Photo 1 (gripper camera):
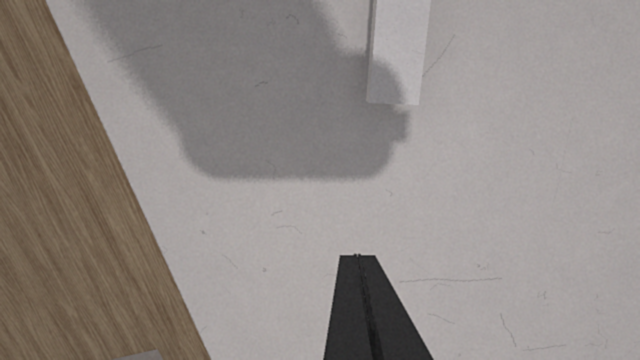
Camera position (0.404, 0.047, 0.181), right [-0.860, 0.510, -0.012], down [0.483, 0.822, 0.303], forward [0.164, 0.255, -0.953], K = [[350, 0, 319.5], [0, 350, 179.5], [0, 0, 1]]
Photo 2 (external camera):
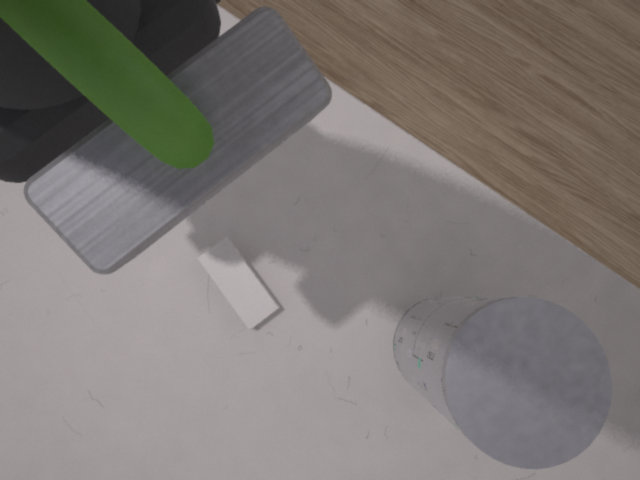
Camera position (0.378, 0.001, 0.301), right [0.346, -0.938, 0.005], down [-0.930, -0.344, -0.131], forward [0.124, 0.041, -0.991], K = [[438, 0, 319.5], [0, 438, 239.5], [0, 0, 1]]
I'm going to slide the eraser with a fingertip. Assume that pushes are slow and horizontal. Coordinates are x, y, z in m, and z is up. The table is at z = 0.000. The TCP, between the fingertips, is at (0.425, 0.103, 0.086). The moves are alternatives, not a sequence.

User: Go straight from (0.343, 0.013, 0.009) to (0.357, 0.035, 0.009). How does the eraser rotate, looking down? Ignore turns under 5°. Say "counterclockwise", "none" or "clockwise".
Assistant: none

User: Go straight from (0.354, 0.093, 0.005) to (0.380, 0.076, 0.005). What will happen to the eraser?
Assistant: It slides, and turns clockwise by about 20° (seen from above).

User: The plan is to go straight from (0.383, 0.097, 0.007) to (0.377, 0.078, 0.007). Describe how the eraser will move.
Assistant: It slides along with almost no turn.
